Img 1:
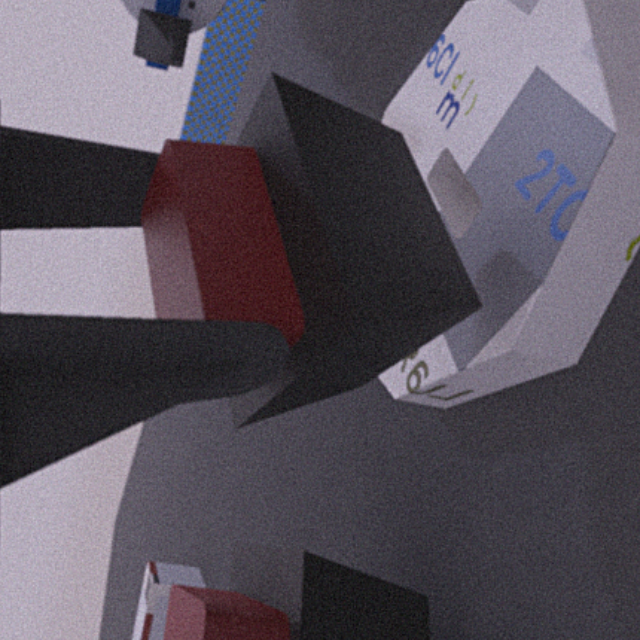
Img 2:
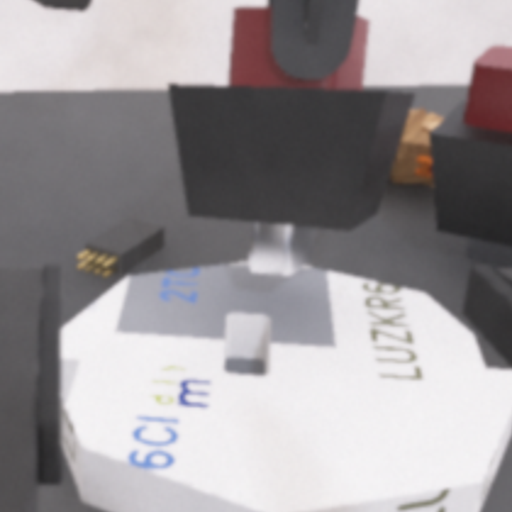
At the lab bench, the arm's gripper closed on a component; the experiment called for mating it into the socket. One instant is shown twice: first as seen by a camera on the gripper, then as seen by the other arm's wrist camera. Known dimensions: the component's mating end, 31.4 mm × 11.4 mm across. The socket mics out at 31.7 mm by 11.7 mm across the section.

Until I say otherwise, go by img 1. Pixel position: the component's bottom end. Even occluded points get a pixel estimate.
(428, 267)
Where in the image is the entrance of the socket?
(451, 190)
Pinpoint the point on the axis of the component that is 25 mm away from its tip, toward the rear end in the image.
(342, 265)
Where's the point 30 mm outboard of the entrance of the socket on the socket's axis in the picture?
(350, 164)
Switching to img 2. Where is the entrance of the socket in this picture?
(247, 343)
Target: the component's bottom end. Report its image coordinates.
(282, 265)
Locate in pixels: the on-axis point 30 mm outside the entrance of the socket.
(255, 239)
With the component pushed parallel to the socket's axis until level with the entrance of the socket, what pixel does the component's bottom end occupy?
(279, 297)
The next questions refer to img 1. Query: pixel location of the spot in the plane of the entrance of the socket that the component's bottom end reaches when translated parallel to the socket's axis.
(465, 275)
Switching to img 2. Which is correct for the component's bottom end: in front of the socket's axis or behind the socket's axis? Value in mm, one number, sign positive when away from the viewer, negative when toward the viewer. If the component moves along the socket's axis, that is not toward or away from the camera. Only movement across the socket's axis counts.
+27
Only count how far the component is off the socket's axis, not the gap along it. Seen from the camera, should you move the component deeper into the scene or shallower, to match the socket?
Shallower
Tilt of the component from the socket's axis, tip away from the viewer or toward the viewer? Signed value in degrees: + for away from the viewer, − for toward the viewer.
-16
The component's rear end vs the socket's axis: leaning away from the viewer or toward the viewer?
away
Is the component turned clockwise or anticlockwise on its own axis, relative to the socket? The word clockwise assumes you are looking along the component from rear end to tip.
clockwise
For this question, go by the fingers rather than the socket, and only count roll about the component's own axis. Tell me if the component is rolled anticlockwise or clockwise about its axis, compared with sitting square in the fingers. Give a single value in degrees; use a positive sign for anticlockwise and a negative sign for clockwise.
-16
